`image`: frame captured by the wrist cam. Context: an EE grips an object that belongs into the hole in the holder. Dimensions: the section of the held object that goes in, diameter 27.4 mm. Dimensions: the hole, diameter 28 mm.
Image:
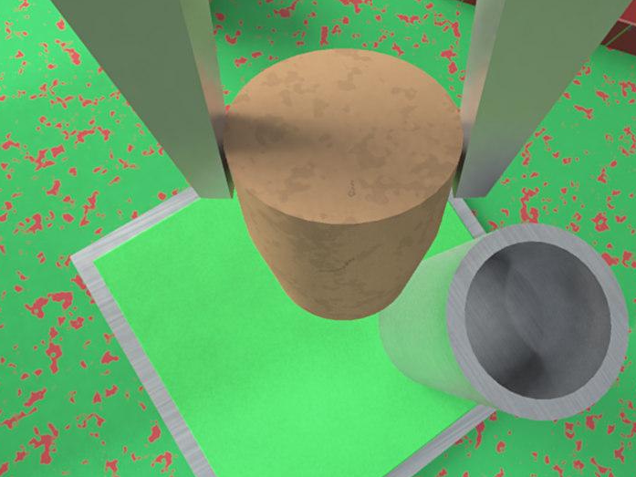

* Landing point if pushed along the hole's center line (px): x=332, y=268
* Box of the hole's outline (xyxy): [464, 241, 611, 399]

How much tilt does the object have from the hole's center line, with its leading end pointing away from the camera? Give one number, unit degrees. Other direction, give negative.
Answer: 2

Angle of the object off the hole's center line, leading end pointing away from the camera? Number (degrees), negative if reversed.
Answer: 2

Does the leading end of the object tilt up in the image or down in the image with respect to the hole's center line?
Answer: Down

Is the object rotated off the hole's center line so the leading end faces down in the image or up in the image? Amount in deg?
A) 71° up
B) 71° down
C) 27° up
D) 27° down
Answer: D
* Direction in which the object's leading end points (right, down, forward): [-0.01, 0.66, 0.75]
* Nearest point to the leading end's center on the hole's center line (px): x=579, y=316

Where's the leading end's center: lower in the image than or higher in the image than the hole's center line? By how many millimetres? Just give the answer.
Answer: Higher, 15.6 mm

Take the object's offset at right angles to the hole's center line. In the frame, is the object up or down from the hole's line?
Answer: It's up from the line in the frame.
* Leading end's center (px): x=343, y=259

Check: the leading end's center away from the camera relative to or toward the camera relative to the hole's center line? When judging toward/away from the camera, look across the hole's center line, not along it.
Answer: Toward

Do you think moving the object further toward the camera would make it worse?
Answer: Yes
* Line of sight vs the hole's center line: 23°
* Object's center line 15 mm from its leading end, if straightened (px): x=358, y=247
